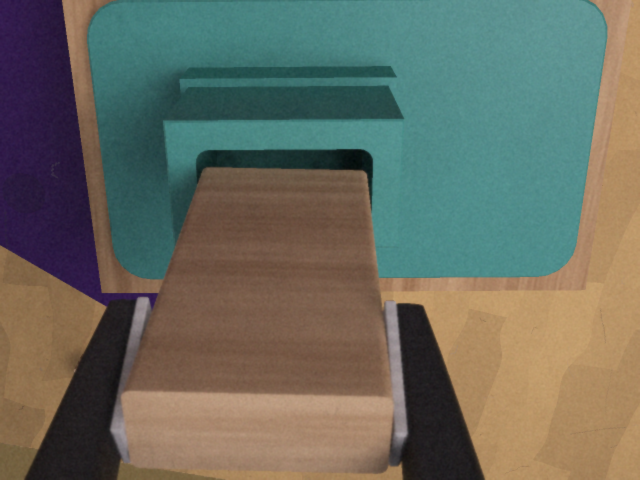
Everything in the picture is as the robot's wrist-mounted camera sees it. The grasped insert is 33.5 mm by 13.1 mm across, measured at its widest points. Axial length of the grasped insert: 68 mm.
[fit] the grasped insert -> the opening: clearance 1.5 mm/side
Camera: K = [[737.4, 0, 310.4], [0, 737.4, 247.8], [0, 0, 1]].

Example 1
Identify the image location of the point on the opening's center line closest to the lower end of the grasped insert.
(284, 190)

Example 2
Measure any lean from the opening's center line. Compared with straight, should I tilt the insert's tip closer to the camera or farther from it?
Farther from the camera.

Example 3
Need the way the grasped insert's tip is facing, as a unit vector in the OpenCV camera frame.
[0.02, -0.50, 0.87]

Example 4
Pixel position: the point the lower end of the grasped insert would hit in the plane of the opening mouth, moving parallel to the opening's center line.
(284, 194)

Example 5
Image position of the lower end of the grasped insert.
(284, 197)

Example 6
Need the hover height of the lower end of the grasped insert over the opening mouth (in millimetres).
2 mm

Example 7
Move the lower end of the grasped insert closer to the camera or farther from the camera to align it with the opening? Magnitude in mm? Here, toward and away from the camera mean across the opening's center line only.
Closer, 2 mm

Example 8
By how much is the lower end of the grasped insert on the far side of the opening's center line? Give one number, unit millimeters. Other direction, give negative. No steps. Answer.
2

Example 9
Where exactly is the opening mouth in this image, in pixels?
(284, 186)

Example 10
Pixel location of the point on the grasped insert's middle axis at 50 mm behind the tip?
(268, 345)

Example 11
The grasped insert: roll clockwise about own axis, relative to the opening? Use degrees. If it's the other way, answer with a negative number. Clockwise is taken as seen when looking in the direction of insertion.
1.3

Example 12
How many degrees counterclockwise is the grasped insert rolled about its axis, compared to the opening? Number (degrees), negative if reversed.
-1.3

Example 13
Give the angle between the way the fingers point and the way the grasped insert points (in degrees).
18.5 degrees

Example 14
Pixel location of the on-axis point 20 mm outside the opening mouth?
(281, 222)

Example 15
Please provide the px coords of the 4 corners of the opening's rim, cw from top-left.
(194, 150), (373, 148), (371, 222), (200, 223)

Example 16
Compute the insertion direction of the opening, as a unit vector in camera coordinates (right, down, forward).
[0.00, -0.40, 0.92]
